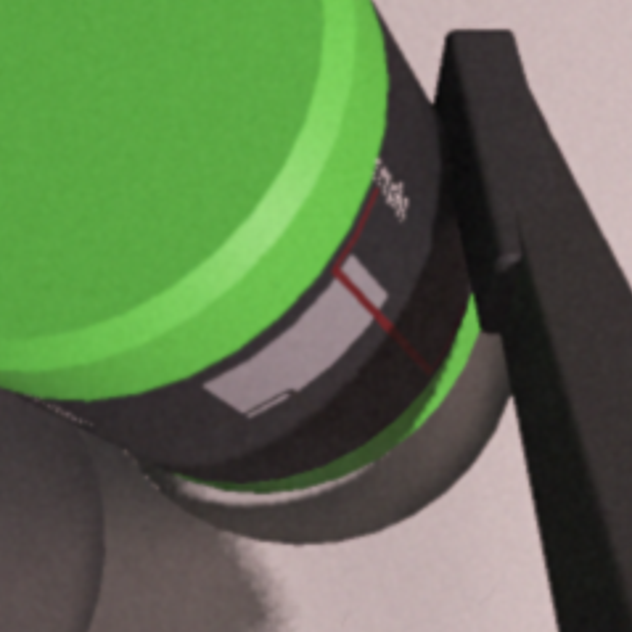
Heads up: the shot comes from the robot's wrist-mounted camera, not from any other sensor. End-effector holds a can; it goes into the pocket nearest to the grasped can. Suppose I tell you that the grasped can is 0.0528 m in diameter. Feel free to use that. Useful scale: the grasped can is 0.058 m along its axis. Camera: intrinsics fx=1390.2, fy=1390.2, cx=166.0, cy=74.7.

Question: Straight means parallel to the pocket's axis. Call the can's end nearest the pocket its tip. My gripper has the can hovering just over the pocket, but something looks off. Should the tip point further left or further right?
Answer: Further left.
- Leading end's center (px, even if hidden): (273, 272)
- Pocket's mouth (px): (299, 321)
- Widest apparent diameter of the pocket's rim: 429 px
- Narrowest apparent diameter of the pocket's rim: 414 px
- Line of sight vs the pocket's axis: 18°
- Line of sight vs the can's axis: 26°
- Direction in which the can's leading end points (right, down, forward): [0.39, 0.43, 0.82]
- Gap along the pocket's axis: 21.5 mm
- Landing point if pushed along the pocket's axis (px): (294, 325)
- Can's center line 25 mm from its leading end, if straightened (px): (242, 193)
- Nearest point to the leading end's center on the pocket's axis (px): (279, 268)
